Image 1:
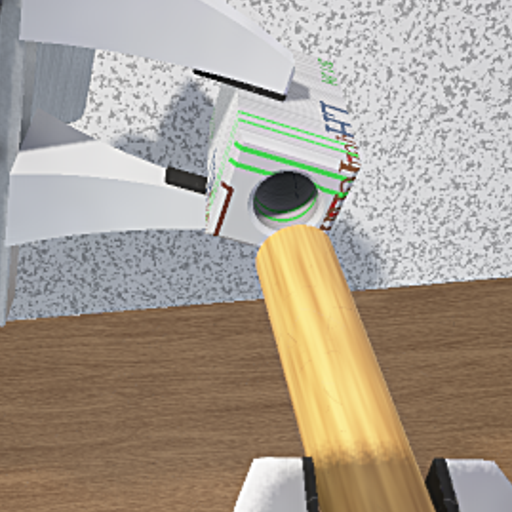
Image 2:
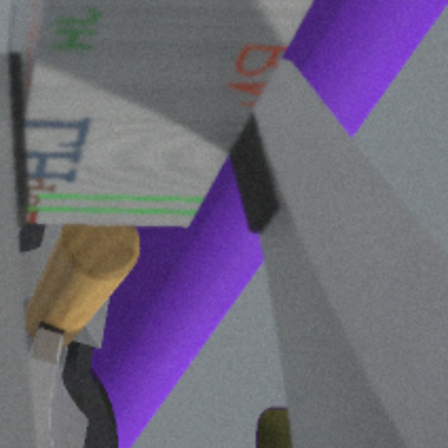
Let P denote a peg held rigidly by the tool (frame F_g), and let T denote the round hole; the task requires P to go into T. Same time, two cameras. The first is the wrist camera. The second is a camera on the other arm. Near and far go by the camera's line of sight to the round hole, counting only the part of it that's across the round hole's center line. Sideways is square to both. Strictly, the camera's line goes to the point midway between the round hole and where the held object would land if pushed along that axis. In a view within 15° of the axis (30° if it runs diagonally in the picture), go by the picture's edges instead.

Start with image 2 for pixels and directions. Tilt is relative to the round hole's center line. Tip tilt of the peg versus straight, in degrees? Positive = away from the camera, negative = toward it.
-8°
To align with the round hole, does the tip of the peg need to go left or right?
left
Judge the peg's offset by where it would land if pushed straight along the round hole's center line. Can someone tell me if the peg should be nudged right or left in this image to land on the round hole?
It should be nudged left.
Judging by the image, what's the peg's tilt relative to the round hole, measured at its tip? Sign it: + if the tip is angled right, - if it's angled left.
3°
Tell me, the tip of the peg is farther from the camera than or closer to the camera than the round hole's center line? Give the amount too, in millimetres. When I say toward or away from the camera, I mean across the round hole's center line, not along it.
0.2 mm closer
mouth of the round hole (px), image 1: [286, 205]
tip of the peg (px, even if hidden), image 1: [293, 254]
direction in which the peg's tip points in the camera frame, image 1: [-0.13, -0.78, 0.61]
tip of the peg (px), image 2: [101, 239]
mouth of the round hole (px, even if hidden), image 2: [88, 140]
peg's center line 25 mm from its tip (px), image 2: [79, 275]
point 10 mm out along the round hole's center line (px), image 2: [78, 174]
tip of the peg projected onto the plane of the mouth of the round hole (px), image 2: [132, 156]
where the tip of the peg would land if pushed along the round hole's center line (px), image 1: [284, 175]
